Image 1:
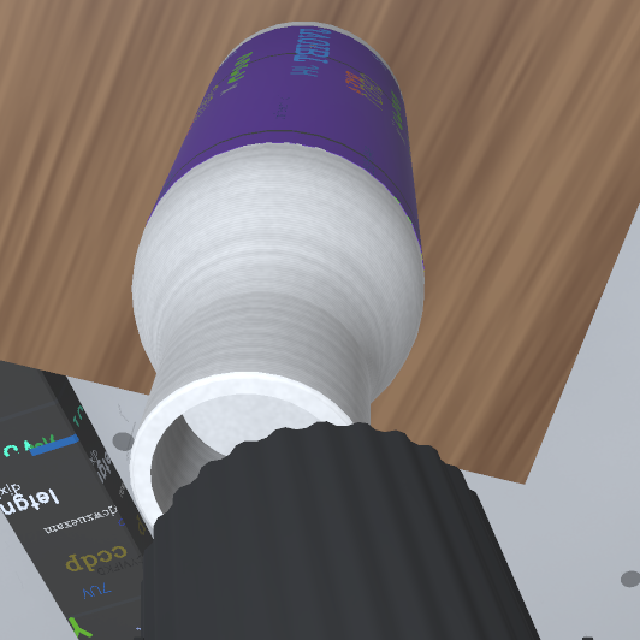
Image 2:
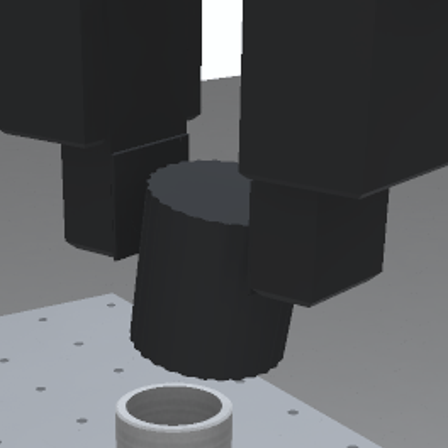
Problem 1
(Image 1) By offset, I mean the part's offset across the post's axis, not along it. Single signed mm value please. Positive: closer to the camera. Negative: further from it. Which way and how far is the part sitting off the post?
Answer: 2
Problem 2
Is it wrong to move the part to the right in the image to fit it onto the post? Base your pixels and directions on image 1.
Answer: Yes
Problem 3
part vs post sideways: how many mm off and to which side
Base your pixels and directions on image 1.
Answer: 7 mm, right
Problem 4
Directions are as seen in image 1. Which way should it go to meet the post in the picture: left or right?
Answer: Left
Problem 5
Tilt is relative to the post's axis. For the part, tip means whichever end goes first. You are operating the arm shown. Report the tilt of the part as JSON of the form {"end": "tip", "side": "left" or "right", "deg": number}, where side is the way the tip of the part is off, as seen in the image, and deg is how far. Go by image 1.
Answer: {"end": "tip", "side": "left", "deg": 10}
